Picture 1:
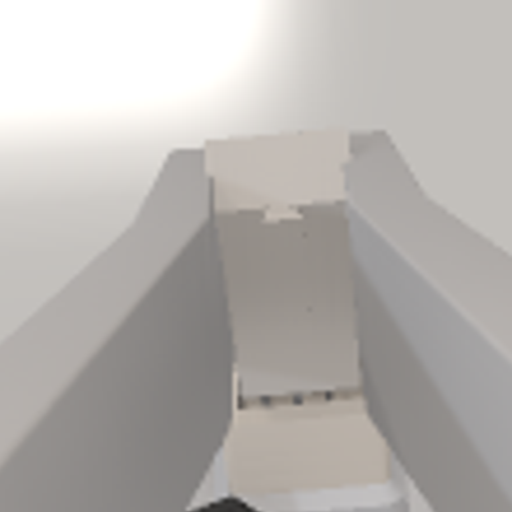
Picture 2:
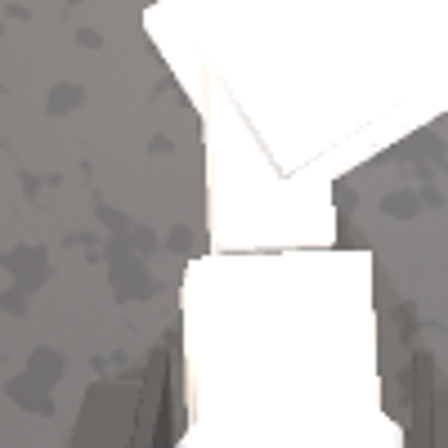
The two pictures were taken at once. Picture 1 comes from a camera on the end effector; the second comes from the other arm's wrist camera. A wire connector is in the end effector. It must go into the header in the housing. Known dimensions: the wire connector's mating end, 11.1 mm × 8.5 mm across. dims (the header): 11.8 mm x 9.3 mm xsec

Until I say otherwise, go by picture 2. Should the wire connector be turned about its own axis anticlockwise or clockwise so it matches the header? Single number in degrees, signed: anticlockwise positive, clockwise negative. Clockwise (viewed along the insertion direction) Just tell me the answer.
0

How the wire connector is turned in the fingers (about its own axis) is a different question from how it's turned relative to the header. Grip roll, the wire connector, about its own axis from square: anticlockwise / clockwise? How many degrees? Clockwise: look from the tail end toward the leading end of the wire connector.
0 deg
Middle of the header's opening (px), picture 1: (299, 366)
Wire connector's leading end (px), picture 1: (298, 360)
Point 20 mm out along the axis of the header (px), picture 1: (283, 222)
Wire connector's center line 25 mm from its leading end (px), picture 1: (278, 175)
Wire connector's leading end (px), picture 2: (271, 260)
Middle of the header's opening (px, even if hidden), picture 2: (272, 271)
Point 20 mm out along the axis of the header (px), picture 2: (257, 11)
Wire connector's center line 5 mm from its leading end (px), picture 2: (268, 193)
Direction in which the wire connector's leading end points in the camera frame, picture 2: [0.07, 0.95, -0.31]
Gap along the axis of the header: 0.8 mm
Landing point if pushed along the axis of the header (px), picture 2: (272, 271)
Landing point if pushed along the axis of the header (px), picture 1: (299, 366)
